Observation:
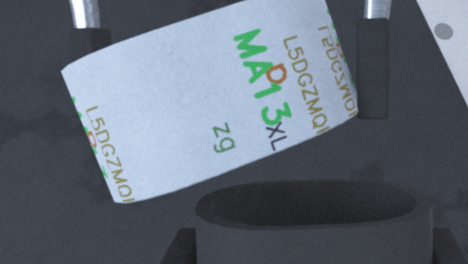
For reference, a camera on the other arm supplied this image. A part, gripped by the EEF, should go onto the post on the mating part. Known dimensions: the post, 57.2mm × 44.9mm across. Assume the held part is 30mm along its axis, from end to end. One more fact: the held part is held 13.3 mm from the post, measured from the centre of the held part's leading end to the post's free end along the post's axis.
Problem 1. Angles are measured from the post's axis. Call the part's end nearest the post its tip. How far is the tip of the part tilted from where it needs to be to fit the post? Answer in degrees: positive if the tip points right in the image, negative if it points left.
+18.7°

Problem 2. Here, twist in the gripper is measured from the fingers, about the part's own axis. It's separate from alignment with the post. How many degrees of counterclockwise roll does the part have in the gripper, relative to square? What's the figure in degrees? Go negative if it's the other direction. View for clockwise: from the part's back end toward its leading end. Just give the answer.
24.6

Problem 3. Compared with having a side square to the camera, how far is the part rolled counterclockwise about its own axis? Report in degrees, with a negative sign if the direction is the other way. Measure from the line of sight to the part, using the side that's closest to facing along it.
0.9

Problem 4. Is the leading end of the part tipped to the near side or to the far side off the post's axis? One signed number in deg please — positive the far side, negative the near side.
0.5

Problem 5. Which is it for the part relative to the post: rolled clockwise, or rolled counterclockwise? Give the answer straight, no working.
counterclockwise
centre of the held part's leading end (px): [241, 148]
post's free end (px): [313, 199]
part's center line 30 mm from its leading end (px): [197, 31]
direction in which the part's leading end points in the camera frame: [0.33, 0.94, 0.11]
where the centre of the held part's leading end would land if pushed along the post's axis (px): [243, 201]
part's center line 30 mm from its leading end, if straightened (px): [238, 25]
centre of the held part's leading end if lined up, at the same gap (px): [312, 146]
